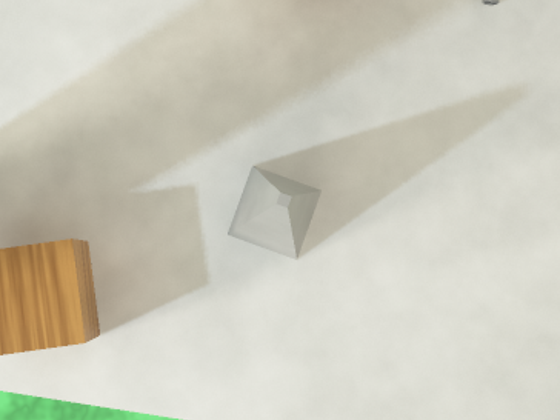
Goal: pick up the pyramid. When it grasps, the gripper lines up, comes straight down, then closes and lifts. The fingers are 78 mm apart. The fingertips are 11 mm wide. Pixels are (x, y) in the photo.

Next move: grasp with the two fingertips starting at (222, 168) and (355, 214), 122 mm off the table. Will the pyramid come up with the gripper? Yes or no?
Yes
